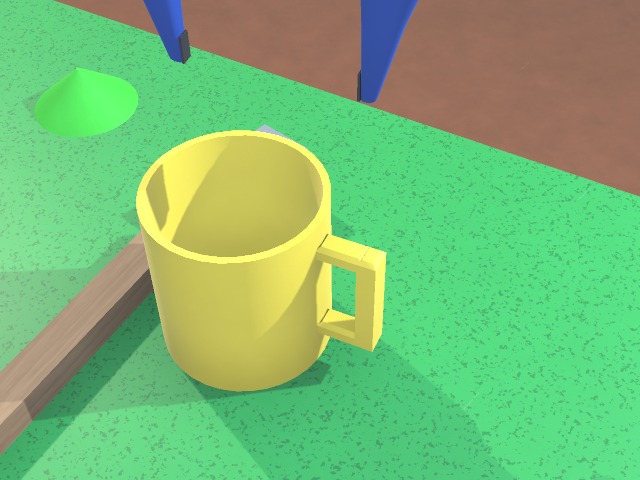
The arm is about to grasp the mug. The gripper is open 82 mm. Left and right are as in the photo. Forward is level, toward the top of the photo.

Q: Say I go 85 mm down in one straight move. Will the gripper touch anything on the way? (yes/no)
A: no
